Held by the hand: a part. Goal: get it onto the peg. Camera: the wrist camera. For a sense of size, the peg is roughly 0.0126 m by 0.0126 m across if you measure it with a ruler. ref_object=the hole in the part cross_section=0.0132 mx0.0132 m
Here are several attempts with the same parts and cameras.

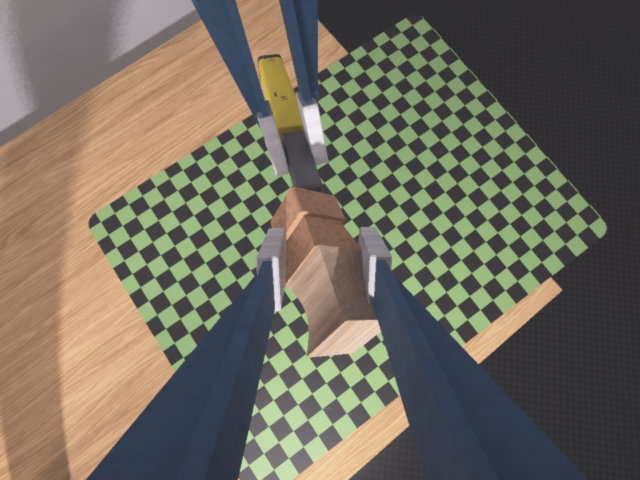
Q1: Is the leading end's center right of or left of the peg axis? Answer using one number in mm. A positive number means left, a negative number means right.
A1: 5.2
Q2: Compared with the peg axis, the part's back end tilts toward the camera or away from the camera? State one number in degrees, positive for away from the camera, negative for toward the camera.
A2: 5
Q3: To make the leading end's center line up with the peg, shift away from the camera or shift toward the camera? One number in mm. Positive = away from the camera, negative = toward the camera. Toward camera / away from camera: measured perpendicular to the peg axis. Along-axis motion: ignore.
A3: 1.0
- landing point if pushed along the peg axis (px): [299, 198]
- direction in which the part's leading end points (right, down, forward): [-0.29, -0.77, 0.57]

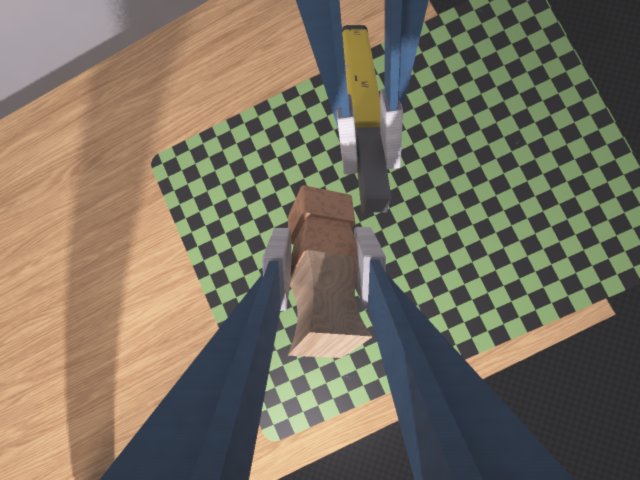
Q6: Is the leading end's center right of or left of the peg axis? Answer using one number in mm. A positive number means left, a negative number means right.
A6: 26.3
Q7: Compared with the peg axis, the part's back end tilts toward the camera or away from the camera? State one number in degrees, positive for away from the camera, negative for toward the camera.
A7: 0
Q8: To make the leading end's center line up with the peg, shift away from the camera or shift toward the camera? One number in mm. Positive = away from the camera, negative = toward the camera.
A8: 5.0
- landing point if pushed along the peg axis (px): [319, 203]
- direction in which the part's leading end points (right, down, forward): [-0.05, -0.84, 0.55]

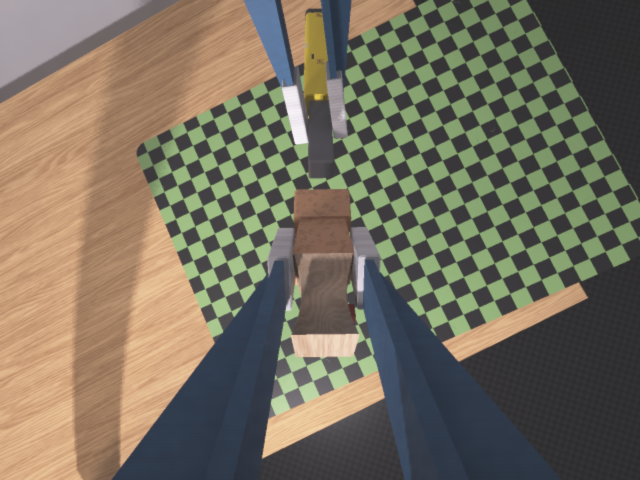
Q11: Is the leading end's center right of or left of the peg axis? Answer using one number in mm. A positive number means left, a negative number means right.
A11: 0.0
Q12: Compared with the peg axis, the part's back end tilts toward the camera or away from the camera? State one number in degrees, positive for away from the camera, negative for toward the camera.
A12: 0
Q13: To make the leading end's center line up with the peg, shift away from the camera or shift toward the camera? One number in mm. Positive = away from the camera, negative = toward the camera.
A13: 0.0
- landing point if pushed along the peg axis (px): [321, 170]
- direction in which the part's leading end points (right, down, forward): [-0.01, -0.84, 0.55]

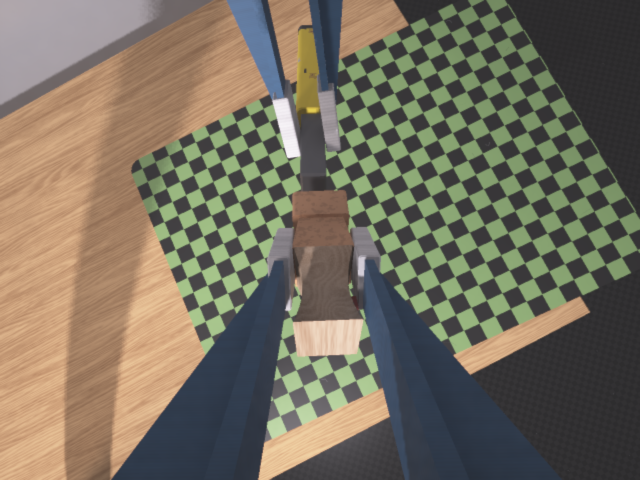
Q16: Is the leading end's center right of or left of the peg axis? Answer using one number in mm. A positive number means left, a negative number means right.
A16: -2.5
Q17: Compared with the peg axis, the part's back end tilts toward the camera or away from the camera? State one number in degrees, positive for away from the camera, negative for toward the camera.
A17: -5
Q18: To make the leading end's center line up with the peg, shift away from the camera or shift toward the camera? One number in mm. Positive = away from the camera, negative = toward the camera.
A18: -3.7
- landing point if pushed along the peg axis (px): [318, 189]
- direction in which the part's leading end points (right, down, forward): [-0.04, -0.75, 0.65]

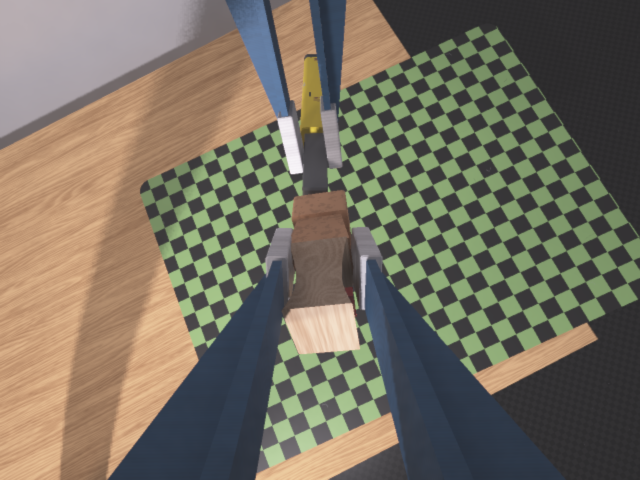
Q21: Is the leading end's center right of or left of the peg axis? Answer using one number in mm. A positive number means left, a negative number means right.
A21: -3.7
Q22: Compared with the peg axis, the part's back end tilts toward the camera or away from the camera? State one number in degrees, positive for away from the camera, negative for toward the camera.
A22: -7
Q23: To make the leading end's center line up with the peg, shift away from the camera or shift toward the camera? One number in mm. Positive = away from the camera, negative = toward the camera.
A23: 0.3
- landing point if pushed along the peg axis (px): [322, 198]
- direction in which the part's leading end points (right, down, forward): [0.01, -0.67, 0.74]

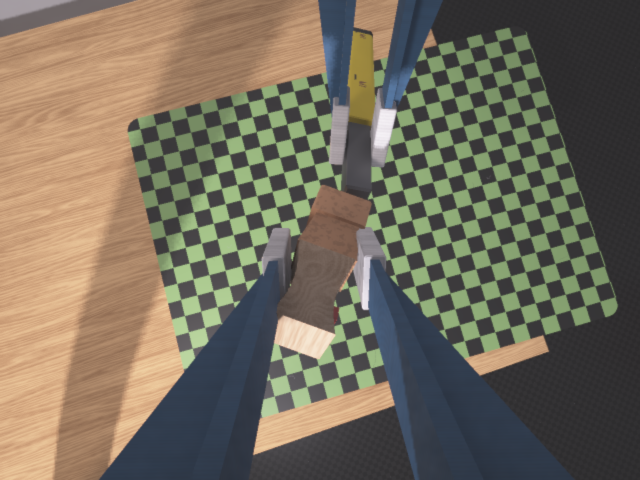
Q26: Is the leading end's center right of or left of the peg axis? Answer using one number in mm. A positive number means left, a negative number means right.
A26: 6.9
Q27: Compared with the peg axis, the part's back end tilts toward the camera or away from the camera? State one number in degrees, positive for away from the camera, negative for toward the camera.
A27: -4
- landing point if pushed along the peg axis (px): [341, 196]
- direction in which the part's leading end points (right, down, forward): [0.28, -0.75, 0.60]

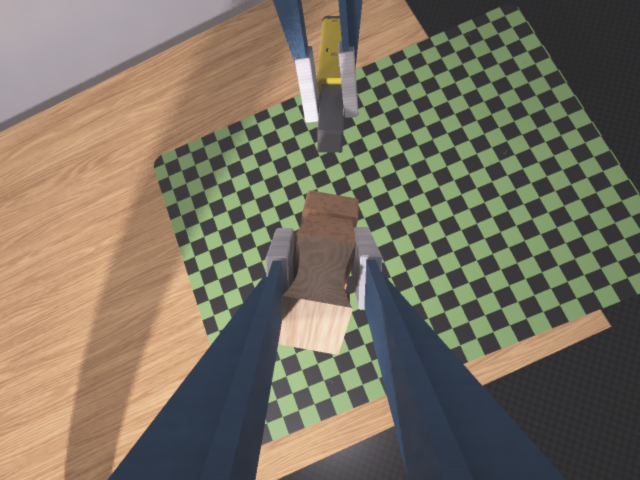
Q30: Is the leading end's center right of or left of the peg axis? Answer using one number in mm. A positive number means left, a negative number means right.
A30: -0.9
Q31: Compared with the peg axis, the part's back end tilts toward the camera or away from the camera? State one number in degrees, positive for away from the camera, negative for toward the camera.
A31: -10
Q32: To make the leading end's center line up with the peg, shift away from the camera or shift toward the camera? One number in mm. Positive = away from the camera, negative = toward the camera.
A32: -18.7
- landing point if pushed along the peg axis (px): [330, 173]
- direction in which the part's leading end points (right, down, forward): [0.12, -0.64, 0.76]
